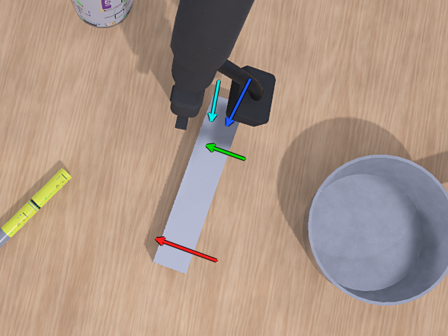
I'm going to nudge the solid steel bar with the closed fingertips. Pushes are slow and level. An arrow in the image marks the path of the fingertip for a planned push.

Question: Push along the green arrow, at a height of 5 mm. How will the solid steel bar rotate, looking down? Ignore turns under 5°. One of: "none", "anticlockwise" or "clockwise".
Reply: anticlockwise
